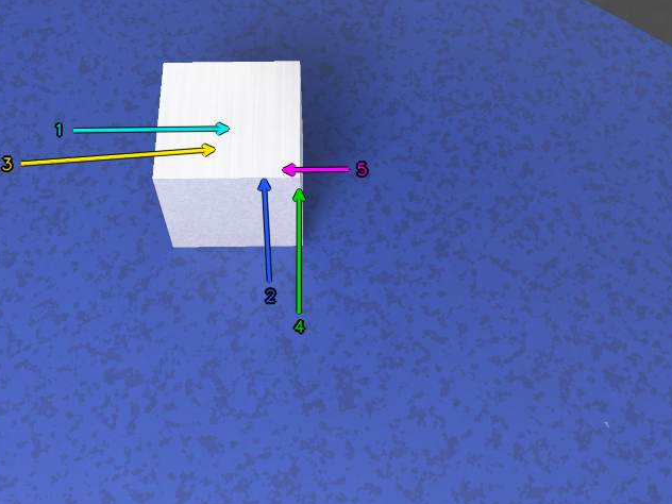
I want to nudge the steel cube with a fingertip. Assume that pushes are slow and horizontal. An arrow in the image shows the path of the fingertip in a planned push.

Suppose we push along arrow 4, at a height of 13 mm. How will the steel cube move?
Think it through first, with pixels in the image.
The push goes from (298, 312) to (299, 191).
In the image, it goes mostly up.
The center of mass is at (235, 156). Projected to the push's height, it's at (237, 172).
The push's line passes right of the center of mass.
Pushing up, right of the center of mass, turns it counterclockwise.
Answer: It slides, and turns counterclockwise by about 30° (seen from above).
